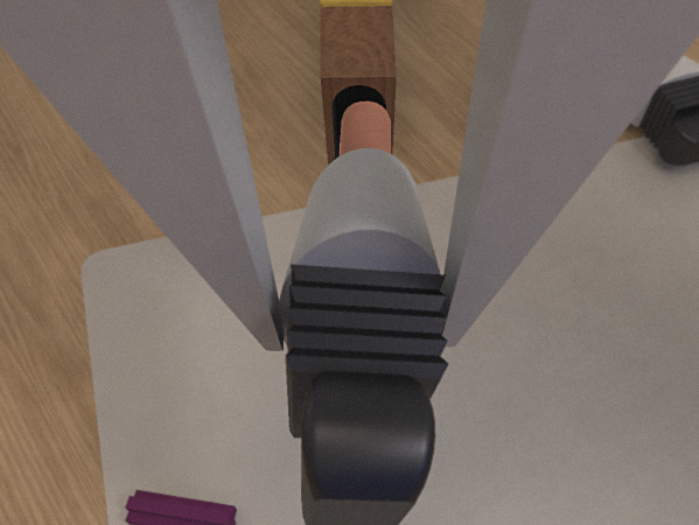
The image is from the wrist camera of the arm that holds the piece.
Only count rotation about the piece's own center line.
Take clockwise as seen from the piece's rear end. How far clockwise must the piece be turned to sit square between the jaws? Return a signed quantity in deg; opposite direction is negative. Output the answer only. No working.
-6

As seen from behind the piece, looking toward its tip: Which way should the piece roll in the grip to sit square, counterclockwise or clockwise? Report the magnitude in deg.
6 degrees counterclockwise
